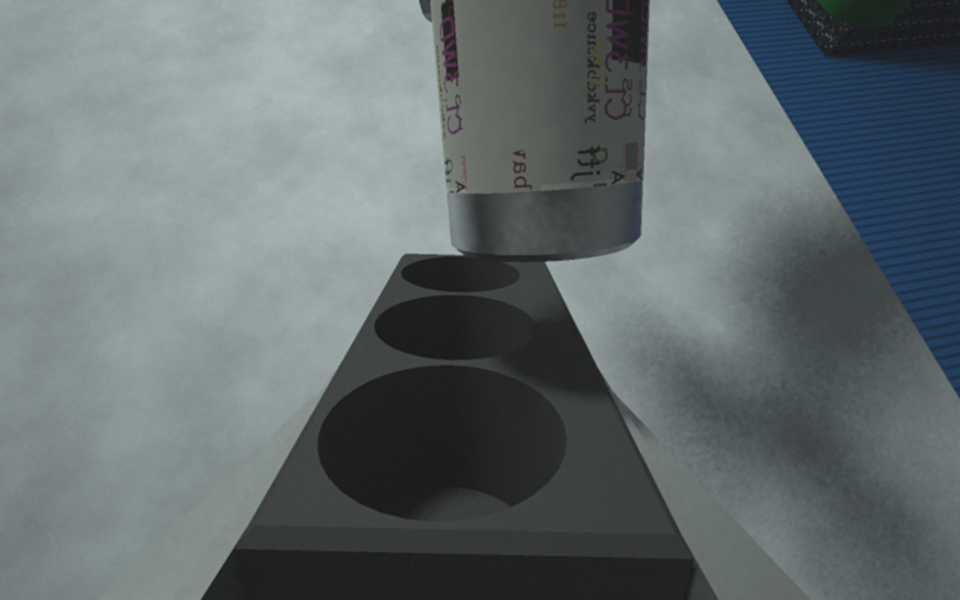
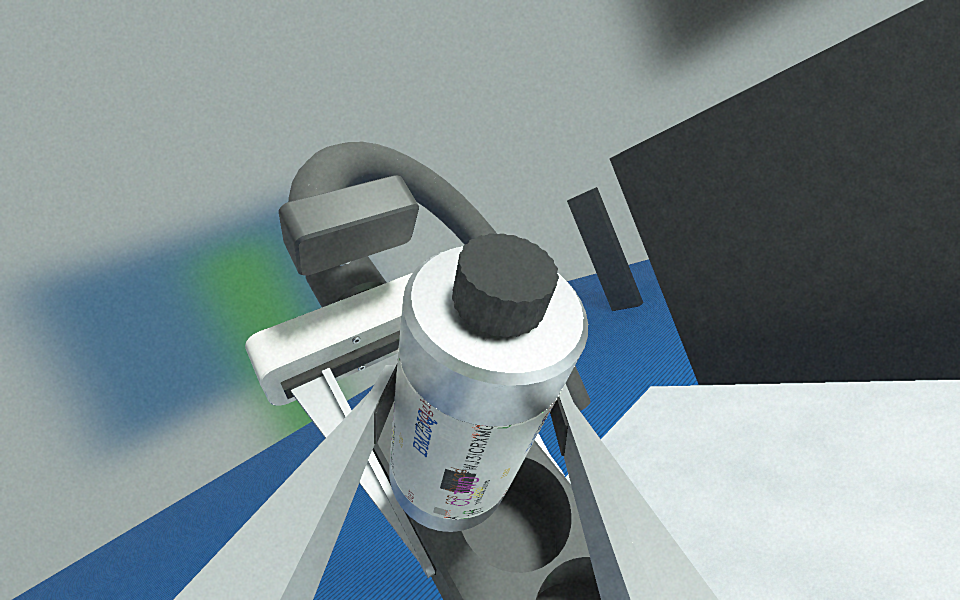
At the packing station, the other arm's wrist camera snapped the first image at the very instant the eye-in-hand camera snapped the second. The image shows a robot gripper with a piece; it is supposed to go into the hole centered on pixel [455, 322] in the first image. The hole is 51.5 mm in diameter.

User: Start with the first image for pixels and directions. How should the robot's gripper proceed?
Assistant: Swing the piece's back end 6° right and 4° towards the camera, pivoting on its leading end. Move the piece 24.3 mm left and 17.9 mm away from the camera. Then slide it straight in.
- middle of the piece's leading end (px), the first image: (543, 244)
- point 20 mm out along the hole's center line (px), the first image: (456, 262)
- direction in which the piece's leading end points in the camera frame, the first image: [0.07, 0.96, 0.29]
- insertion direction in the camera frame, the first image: [-0.03, 0.93, 0.36]
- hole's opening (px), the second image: (514, 508)
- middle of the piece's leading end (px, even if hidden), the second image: (448, 470)
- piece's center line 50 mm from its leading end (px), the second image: (467, 405)
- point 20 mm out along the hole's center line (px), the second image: (519, 490)
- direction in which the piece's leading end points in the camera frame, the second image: [-0.17, 0.69, 0.70]
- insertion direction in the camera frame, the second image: [-0.05, 0.70, 0.71]
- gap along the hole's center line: 31.2 mm
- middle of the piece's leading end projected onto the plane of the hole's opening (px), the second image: (448, 500)
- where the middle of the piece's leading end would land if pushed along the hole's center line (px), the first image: (534, 351)
